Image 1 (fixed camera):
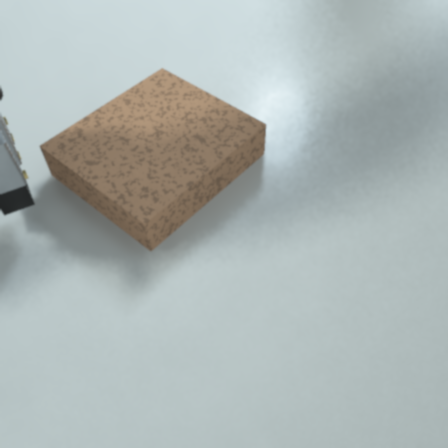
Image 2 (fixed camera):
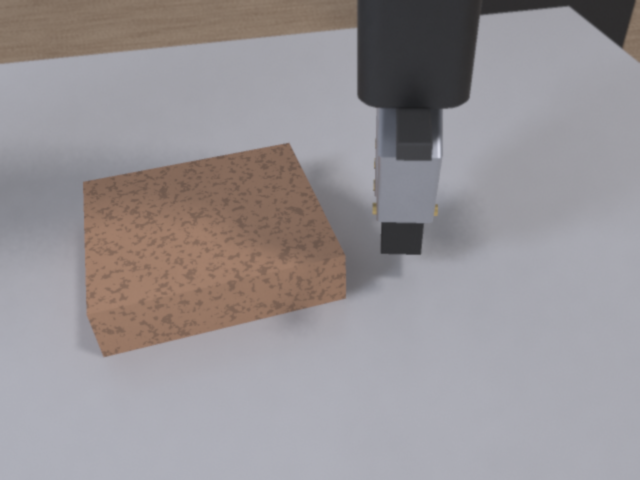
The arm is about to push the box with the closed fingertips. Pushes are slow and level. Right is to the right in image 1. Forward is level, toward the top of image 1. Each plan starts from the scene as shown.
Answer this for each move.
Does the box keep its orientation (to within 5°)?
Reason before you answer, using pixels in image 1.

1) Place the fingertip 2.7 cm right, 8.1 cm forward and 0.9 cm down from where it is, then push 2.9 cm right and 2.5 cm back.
Center of mass: [157, 150]
Path: [90, 113] to [128, 138]
Looking along the push, its line passes 0.1 cm right of the center of mass.
That leaves almost no lever to turn it.
Answer: Yes

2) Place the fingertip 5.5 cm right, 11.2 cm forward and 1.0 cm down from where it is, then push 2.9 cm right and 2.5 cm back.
Center of mass: [157, 150]
Path: [137, 85] to [175, 108]
Looking along the push, its line passes 4.1 cm left of the center of mass.
Pushing on the left turns it clockwise.
Answer: No
